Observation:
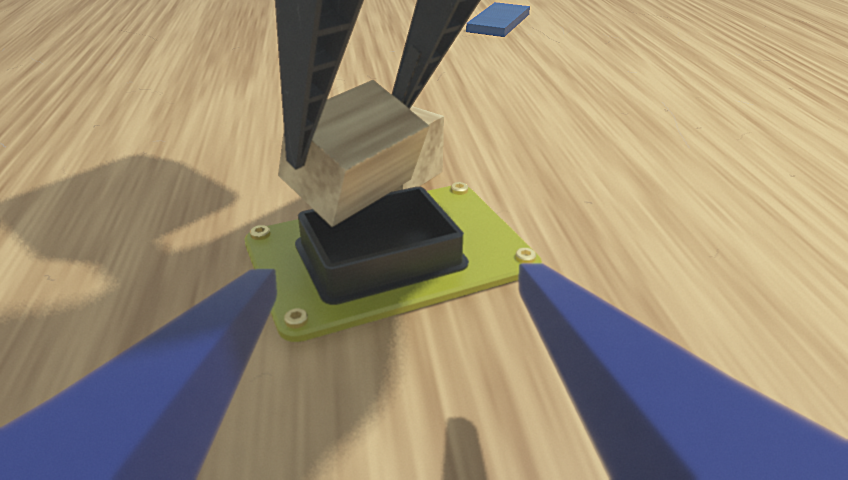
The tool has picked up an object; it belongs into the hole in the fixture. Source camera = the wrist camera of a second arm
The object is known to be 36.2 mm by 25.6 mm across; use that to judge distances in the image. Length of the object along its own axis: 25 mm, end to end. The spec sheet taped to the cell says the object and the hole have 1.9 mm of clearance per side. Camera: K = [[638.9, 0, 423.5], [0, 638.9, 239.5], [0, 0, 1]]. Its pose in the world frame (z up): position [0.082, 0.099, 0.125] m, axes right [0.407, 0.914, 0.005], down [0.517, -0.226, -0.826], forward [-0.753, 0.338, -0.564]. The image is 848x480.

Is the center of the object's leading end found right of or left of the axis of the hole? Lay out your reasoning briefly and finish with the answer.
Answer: Lower end at (346, 178), hole at (379, 222)
Gap along the axis ≈ 6.8 mm
Pushed straight in, it lands at (347, 195)
Its miss has a component of 29.5 px left
Scale that way ≈ 3.1 px/mm
Offset = 29.5 / 3.1 = 9.5 mm
Final answer: left
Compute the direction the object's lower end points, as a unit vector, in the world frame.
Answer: [-0.34, -0.13, -0.93]
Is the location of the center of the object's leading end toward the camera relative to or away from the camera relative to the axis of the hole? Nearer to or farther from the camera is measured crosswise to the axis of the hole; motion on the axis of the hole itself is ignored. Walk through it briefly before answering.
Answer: Lower end at (346, 178), hole at (379, 222)
Gap along the axis ≈ 6.8 mm
Pushed straight in, it lands at (347, 195)
Its miss has a component of 28.4 px away from the camera
Scale that way ≈ 1.61 px/mm
Offset = 28.4 / 1.61 = 17.6 mm
Final answer: away
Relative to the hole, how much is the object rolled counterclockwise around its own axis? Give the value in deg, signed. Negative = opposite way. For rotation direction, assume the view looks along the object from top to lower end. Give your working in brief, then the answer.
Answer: Across its lower end, its midline runs from (320, 154) to (373, 202)
Matched to the hole, that would run from (335, 150) to (358, 207)
So it's rolled about 26° counterclockwise
Final answer: 26
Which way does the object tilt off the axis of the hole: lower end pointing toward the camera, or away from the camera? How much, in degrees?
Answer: away, 17°
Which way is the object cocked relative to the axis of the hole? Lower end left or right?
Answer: left
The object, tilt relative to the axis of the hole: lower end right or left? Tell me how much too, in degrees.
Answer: left, 13°
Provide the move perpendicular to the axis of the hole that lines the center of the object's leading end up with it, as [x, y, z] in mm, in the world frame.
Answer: [19.6, 3.7, 0.0]
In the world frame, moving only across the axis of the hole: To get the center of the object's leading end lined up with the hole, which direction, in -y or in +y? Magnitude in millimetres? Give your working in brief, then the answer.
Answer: Move right ≈ 9.5 mm, along [0.31, 0.95, 0.00]
Move away from the camera ≈ -17.6 mm, along [-0.95, 0.31, 0.00]
y: 9.5 × 0.95 + -17.6 × 0.31 = 3.6 mm
Final answer: +y, 3.6 mm
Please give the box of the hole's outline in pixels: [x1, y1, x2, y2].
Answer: [303, 188, 457, 263]
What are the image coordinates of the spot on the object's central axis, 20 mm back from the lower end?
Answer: (357, 132)
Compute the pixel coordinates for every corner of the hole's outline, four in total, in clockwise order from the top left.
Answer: (303, 213), (418, 188), (457, 232), (331, 263)
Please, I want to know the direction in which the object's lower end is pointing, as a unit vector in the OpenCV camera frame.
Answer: [-0.26, 0.62, 0.74]
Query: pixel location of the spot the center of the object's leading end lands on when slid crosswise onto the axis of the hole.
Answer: (378, 204)
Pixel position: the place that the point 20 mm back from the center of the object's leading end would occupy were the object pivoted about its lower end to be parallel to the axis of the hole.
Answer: (342, 121)
